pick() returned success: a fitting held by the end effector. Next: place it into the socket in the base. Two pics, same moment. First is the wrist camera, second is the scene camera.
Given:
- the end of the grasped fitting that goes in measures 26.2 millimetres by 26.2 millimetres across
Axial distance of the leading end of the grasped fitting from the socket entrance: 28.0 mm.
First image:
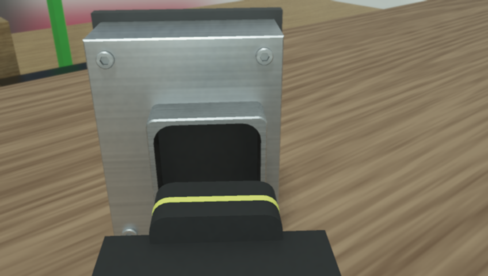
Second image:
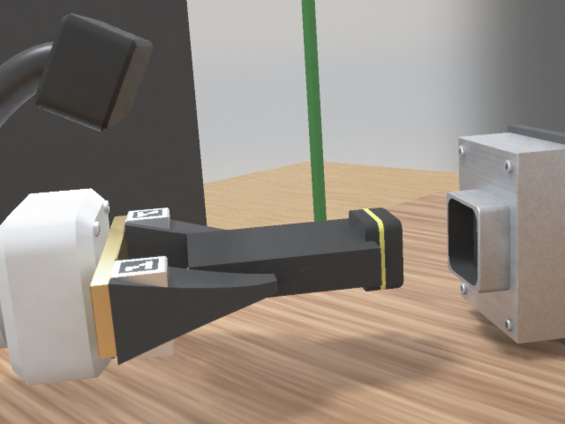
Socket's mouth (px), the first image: [208, 171]
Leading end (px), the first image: [216, 227]
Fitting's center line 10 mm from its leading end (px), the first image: [216, 256]
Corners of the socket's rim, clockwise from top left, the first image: [151, 126], [261, 122], [260, 212], [160, 216]
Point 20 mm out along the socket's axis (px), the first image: [208, 212]
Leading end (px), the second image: [393, 246]
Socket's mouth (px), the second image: [462, 240]
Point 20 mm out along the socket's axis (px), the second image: [412, 245]
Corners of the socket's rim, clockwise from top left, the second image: [447, 195], [477, 210], [477, 289], [448, 267]
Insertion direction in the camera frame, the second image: [0.99, -0.09, 0.12]
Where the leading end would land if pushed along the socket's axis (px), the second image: [463, 239]
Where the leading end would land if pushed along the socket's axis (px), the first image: [215, 167]

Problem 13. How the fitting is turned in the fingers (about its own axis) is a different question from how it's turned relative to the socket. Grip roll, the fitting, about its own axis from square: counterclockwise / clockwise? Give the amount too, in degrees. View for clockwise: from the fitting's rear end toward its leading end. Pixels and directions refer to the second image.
0 degrees

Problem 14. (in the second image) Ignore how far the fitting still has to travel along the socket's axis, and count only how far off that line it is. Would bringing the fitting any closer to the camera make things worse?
Yes

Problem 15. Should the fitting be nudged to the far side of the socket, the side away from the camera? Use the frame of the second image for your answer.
Yes

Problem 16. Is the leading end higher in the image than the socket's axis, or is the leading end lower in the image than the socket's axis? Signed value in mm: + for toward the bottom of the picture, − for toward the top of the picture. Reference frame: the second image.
-0.6

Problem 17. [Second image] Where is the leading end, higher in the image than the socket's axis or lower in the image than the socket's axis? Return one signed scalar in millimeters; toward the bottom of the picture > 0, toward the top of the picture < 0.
-0.6
